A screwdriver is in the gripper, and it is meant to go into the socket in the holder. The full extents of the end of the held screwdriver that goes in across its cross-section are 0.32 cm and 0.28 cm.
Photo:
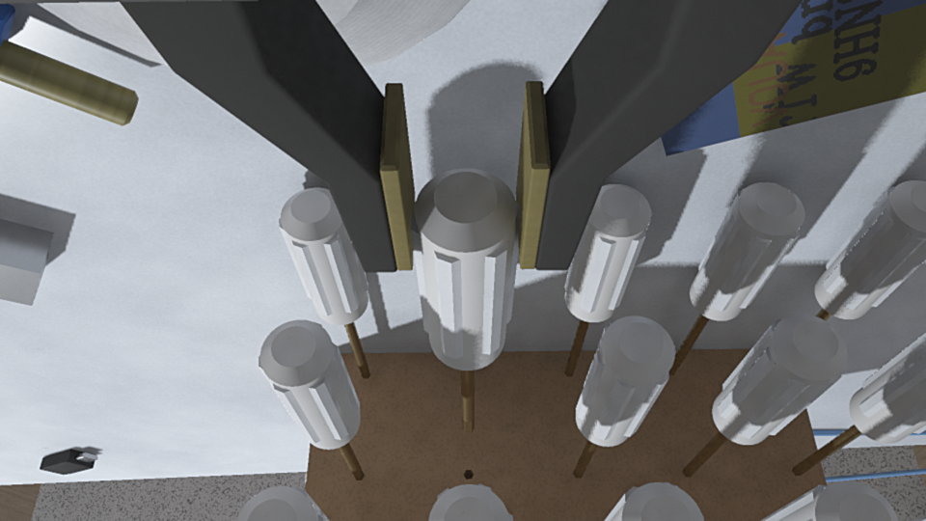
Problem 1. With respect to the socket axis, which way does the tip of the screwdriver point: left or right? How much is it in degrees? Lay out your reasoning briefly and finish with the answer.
Tip at (468, 428)
50 mm back along its center line: (467, 353)
If it were straight, that would be at (467, 353)
The difference has a component of 0.1 px left
At about 4.74 px/mm, that's 0.1 / 4.74 = 0.0 mm
Its tail end leans asin(0.0 / 50) = 0° that way
=> 0°
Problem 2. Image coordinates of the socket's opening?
(468, 474)
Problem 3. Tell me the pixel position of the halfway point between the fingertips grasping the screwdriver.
(465, 231)
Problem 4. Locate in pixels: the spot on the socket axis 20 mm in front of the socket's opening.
(468, 457)
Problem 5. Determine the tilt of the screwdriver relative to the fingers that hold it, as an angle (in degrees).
0
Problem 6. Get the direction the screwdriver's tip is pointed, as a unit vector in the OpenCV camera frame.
[0.01, 0.51, 0.86]
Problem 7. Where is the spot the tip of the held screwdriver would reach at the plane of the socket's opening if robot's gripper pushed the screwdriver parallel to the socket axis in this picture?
(468, 474)
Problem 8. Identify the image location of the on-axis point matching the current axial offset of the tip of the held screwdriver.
(468, 428)
